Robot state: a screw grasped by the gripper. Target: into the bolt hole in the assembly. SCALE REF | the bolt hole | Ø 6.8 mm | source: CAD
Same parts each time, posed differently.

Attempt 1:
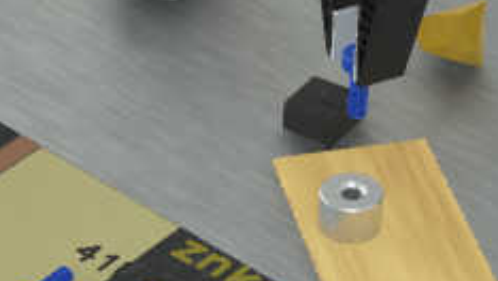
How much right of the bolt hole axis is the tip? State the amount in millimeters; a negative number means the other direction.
0.0

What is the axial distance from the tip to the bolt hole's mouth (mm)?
29.1 mm

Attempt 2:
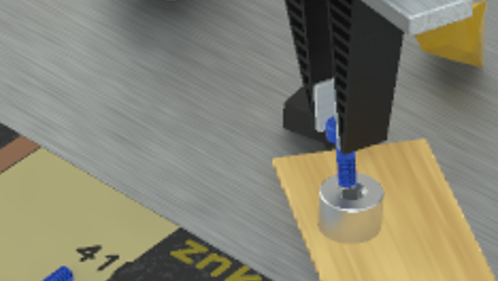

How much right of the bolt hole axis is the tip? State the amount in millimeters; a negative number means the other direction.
-1.5

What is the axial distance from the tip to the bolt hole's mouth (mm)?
1.9 mm

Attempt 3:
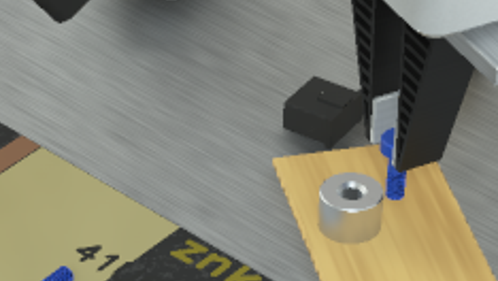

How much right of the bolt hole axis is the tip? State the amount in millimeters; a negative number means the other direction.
13.4

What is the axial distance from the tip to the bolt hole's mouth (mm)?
0.2 mm

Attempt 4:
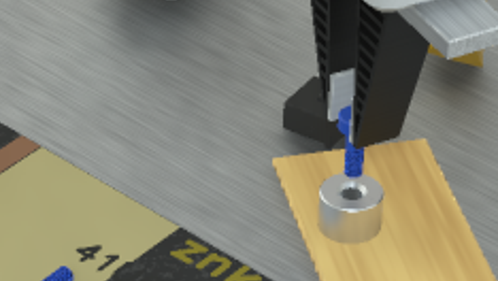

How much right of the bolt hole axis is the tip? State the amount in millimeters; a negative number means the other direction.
0.1

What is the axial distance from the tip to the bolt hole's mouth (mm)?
7.0 mm

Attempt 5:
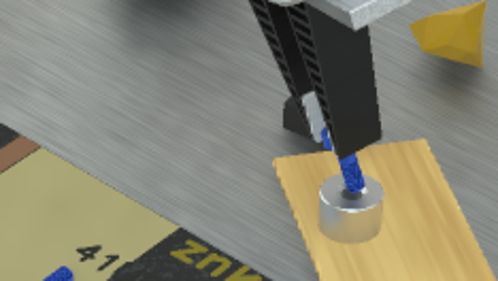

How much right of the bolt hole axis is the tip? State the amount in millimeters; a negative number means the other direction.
1.4

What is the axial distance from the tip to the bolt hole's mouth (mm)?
1.5 mm

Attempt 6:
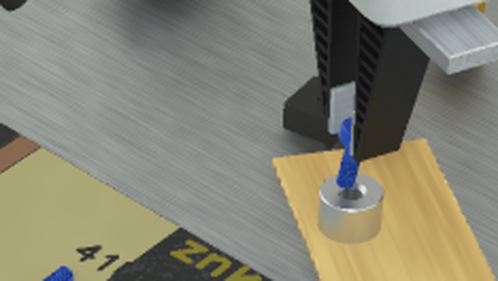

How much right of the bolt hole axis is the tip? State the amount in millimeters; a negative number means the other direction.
-2.2

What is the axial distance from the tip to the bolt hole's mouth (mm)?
3.5 mm
